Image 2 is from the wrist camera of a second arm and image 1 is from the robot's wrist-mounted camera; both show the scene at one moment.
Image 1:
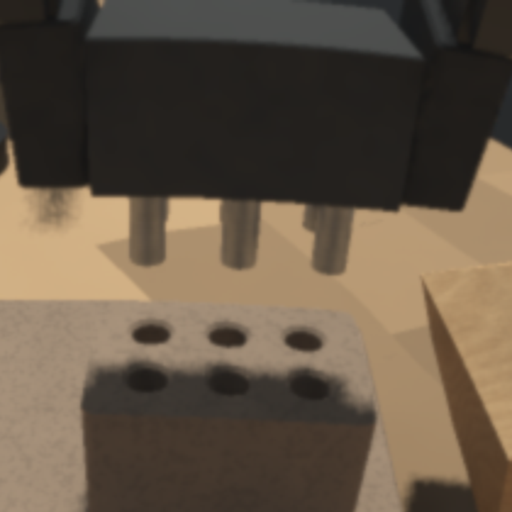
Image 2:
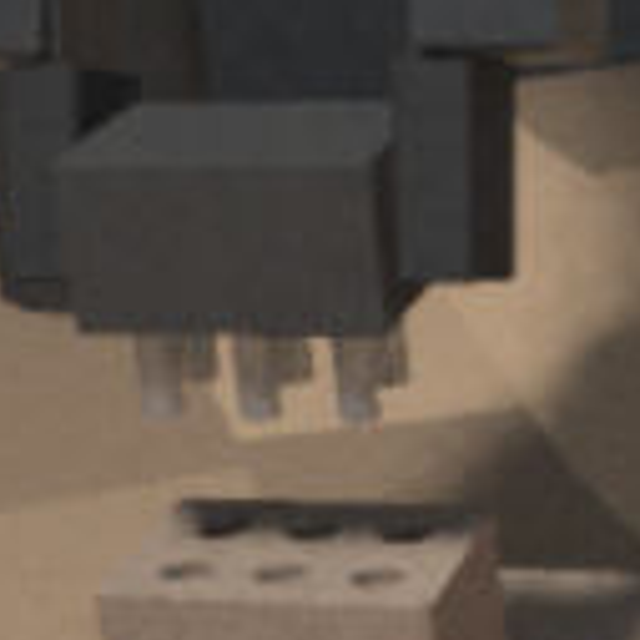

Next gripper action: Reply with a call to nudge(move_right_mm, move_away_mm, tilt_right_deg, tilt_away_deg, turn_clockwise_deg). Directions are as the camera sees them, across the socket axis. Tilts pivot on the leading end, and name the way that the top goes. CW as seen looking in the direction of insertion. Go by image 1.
nudge(0.0, -0.3, 0, 0, 0)
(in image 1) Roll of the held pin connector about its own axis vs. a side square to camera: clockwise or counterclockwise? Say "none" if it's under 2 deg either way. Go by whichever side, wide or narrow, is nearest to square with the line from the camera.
counterclockwise
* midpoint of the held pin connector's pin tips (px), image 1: (237, 240)
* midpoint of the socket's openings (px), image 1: (228, 356)
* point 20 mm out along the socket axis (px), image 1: (237, 239)
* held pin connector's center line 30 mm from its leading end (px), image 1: (250, 32)
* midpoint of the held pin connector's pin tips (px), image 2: (278, 396)
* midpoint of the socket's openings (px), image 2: (298, 549)
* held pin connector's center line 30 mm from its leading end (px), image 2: (247, 148)
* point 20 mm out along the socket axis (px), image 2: (278, 394)
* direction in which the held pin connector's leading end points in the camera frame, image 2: [0.07, 0.90, 0.43]
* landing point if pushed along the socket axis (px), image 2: (297, 550)
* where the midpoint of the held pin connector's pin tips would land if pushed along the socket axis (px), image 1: (228, 355)
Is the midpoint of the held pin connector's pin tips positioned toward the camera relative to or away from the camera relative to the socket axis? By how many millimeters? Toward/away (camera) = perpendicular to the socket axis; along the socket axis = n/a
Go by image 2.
0 mm
